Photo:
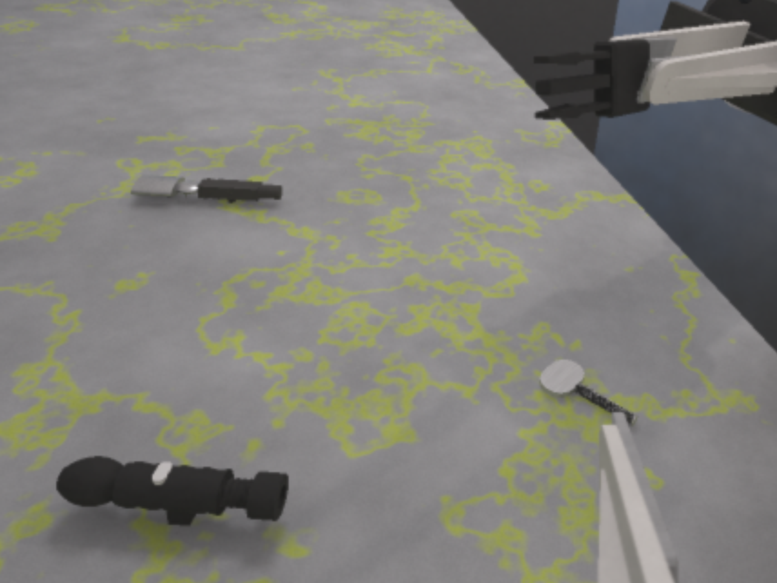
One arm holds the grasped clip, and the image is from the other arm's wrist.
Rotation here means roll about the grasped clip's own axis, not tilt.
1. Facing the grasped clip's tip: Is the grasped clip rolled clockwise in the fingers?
no
